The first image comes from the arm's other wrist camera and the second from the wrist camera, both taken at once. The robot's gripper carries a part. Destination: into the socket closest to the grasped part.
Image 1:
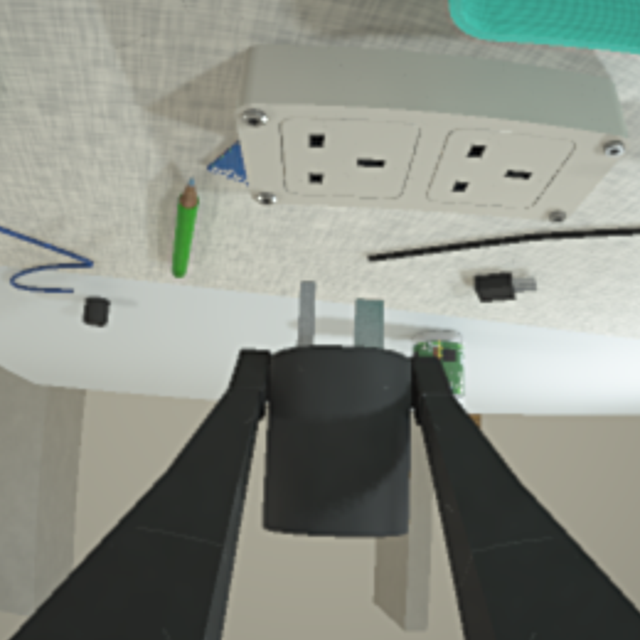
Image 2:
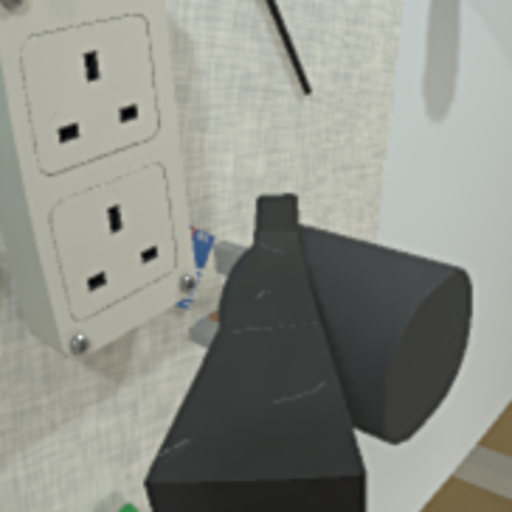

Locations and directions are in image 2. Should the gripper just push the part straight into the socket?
Yes. It's lined up and straight, so guide it straight in.
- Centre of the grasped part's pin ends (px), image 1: [342, 299]
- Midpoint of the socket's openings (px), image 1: [346, 162]
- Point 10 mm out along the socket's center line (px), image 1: [346, 189]
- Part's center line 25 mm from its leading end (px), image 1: [339, 387]
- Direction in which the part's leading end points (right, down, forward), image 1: [0.04, -0.96, 0.29]
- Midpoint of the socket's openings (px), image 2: [118, 241]
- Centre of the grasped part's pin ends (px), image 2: [221, 280]
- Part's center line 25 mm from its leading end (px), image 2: [294, 308]
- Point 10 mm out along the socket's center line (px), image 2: [138, 248]
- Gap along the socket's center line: 45.1 mm
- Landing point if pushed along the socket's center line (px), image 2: [118, 242]
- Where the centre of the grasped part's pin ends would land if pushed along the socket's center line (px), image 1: [345, 161]
